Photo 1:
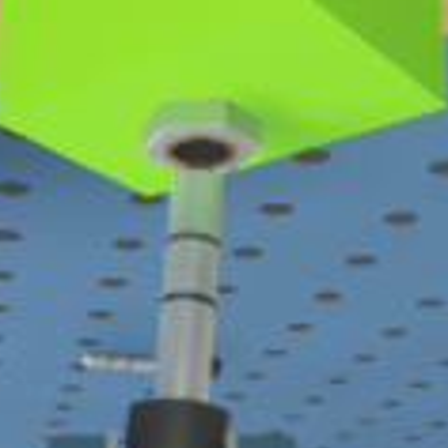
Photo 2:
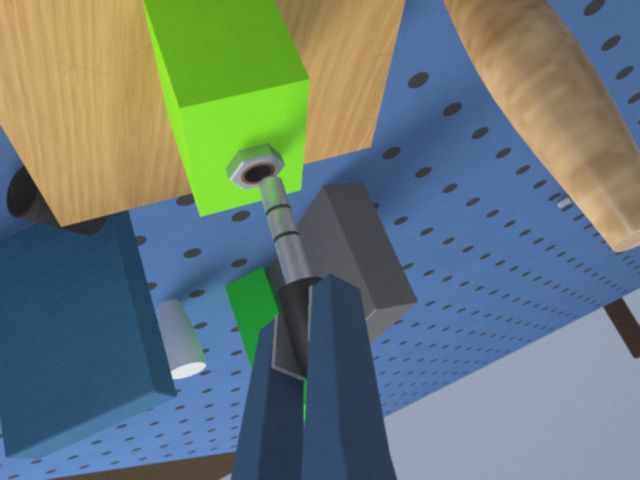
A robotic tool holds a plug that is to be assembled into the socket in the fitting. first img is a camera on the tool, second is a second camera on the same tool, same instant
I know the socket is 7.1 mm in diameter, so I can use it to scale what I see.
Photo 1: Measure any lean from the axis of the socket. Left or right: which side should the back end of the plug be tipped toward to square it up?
Right

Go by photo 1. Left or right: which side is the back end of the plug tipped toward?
Left

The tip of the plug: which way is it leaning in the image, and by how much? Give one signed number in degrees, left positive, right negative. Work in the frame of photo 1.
-4°

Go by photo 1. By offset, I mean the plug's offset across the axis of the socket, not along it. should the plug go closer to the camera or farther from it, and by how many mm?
closer to the camera, 3 mm

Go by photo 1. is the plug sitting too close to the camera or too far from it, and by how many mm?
too far from the camera, 3 mm

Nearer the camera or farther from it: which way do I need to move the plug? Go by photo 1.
Nearer the camera.
